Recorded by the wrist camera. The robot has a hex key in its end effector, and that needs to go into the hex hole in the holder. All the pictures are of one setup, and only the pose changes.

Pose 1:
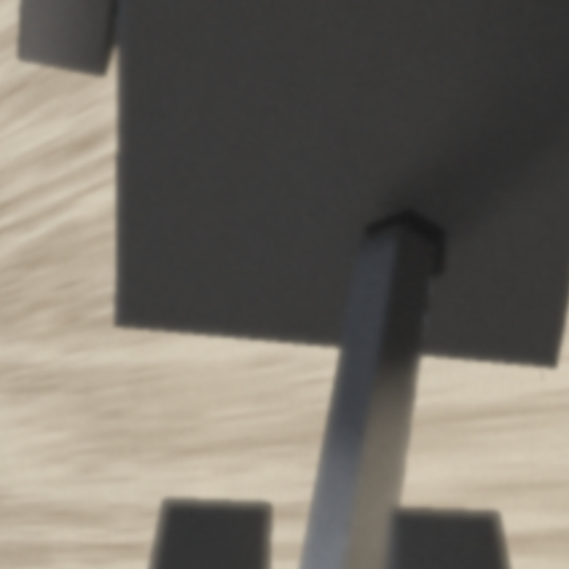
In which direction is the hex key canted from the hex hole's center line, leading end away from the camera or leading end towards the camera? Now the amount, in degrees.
Towards, 2°
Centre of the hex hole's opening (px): [405, 249]
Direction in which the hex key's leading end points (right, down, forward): [0.13, -0.72, 0.68]

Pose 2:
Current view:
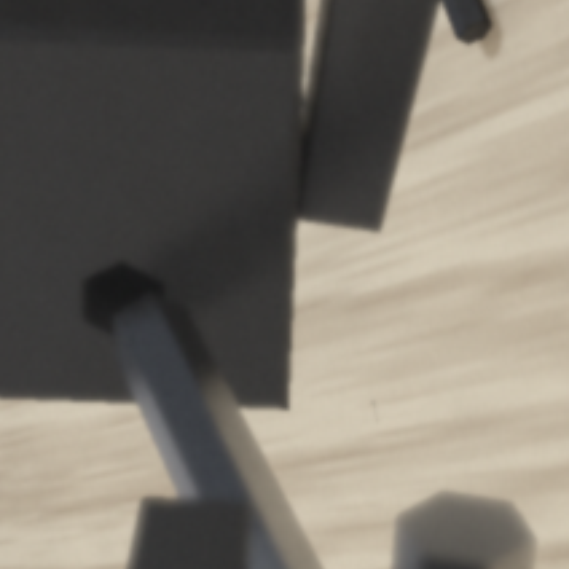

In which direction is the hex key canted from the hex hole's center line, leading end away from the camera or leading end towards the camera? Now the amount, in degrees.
Away, 8°
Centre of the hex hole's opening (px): [123, 302]
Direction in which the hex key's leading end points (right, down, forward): [-0.27, -0.59, 0.76]

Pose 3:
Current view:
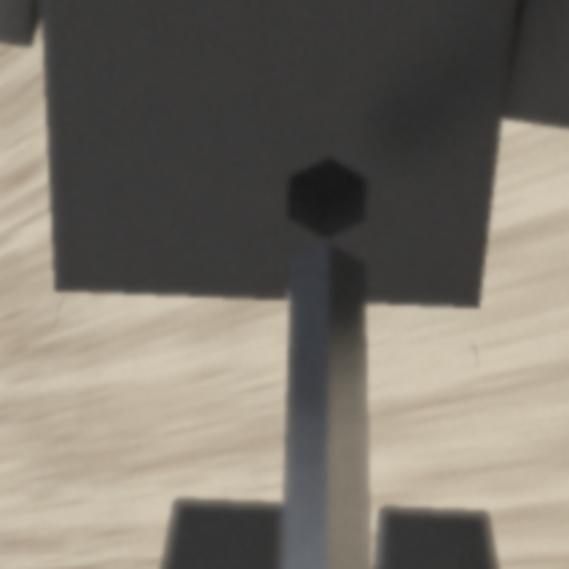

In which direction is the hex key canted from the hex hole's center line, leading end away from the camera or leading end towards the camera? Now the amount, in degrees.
0°
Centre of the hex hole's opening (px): [327, 198]
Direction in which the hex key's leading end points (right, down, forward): [0.02, -0.69, 0.72]

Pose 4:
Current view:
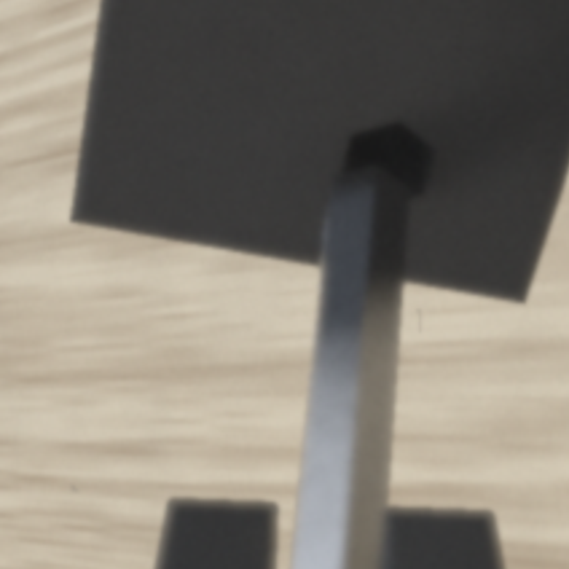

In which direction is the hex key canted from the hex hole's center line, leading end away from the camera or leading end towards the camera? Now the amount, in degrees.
Towards, 9°
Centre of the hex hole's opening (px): [387, 165]
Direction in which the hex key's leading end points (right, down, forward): [0.08, -0.82, 0.57]

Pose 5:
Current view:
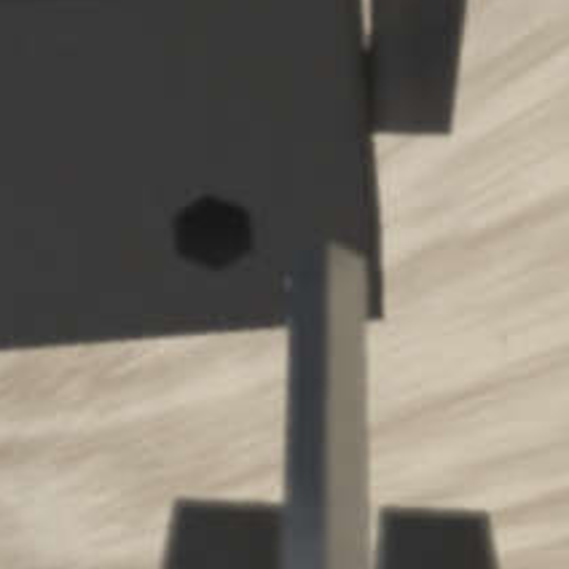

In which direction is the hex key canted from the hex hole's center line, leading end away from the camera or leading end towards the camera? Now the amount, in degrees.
0°
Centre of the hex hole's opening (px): [212, 233]
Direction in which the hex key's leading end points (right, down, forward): [0.02, -0.70, 0.72]

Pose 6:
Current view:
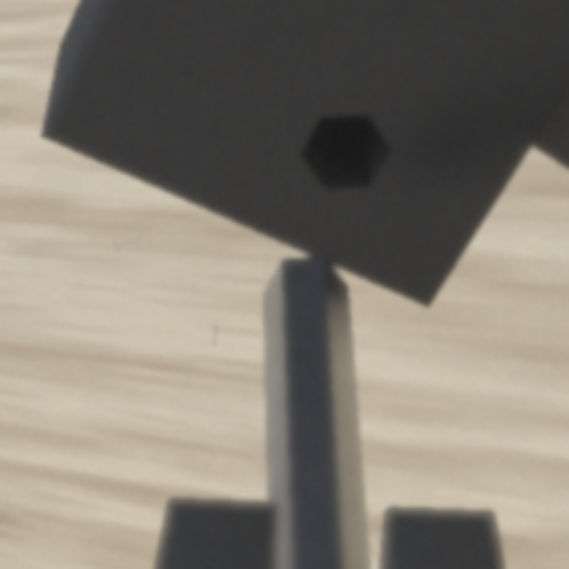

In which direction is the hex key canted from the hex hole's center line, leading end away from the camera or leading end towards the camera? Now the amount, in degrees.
Away, 1°
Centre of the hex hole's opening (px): [345, 152]
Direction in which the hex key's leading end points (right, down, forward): [-0.01, -0.68, 0.74]

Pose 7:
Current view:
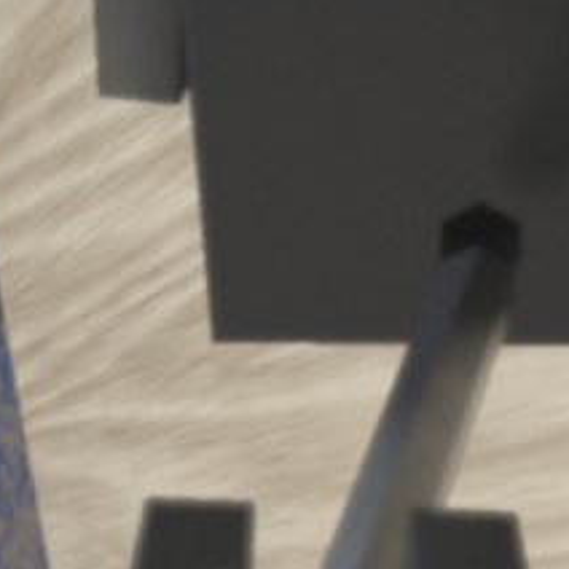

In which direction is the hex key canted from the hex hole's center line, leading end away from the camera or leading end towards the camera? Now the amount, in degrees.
0°
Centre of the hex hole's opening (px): [480, 242]
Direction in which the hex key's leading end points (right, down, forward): [0.27, -0.68, 0.68]

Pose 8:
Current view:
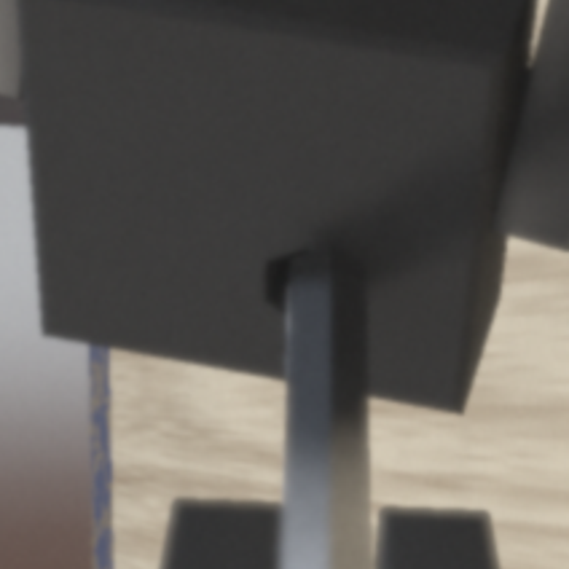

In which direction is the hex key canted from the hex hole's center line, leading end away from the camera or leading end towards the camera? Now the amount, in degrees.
Away, 8°
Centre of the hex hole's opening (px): [304, 288]
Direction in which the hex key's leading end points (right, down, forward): [0.02, -0.69, 0.72]
